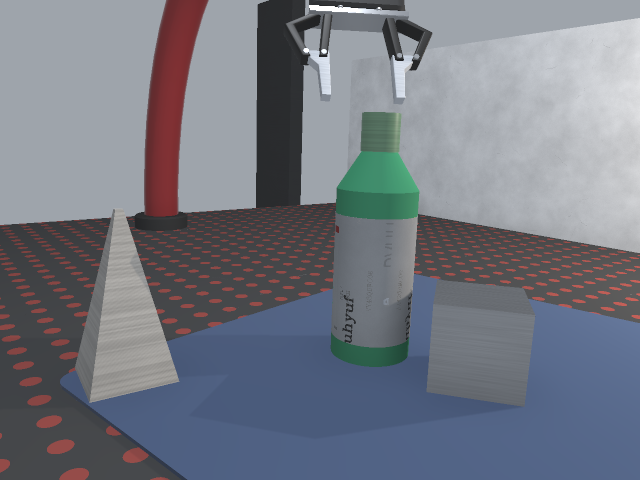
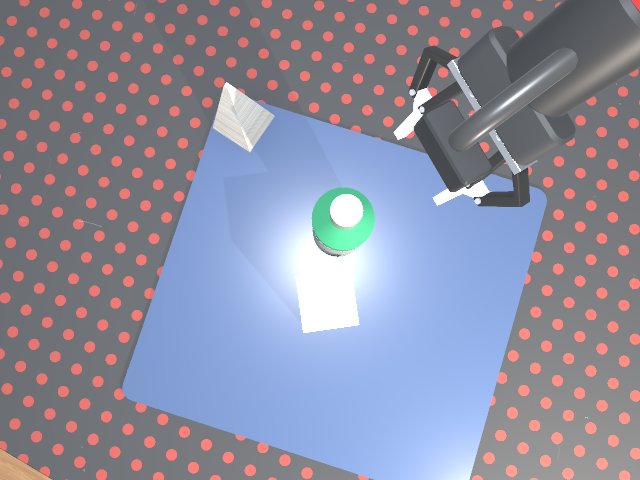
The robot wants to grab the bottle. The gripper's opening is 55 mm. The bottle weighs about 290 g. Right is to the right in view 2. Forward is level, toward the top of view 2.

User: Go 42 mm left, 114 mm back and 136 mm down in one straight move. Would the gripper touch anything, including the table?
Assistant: Yes.
